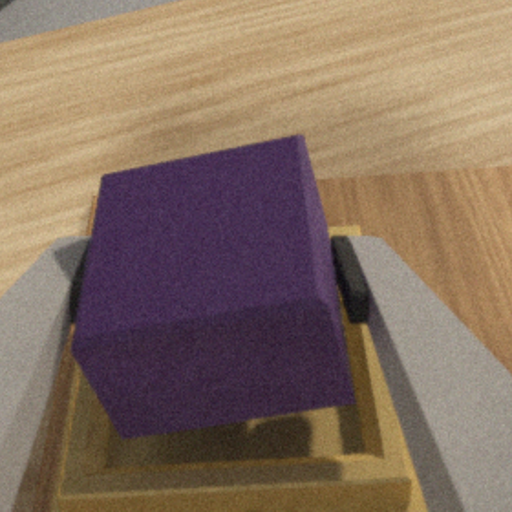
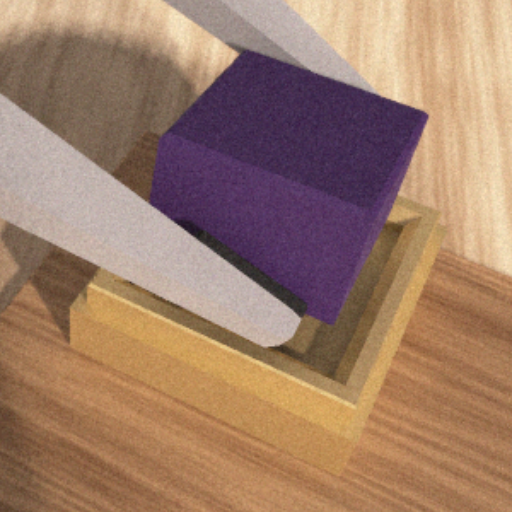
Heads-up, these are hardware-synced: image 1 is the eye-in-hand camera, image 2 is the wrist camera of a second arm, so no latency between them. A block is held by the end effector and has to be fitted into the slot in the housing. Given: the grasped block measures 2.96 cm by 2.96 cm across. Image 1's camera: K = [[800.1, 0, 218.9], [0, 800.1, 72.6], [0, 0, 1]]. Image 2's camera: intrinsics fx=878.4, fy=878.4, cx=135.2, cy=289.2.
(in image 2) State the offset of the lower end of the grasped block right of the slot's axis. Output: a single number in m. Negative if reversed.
-0.0010

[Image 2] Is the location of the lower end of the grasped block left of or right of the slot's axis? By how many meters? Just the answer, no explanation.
Left, 0.0010 m

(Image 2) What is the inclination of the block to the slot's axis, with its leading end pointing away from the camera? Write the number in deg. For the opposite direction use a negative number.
-9.3

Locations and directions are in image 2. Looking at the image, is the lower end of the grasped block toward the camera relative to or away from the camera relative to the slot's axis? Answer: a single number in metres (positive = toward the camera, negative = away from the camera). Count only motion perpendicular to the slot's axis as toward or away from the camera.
0.0010

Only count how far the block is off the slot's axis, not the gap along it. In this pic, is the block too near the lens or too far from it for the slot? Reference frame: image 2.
Too near

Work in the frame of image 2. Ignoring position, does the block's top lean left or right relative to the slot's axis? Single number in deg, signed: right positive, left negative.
1.1
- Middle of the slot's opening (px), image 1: (230, 340)
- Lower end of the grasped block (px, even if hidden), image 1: (235, 327)
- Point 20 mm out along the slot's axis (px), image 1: (216, 240)
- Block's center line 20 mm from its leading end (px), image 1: (197, 227)
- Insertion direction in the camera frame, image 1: [0.09, 0.83, 0.55]
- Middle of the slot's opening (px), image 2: (273, 245)
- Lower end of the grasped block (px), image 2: (270, 232)
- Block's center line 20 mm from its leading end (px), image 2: (302, 122)
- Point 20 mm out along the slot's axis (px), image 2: (298, 153)
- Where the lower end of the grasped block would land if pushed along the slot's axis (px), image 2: (266, 248)
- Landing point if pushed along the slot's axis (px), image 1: (238, 345)
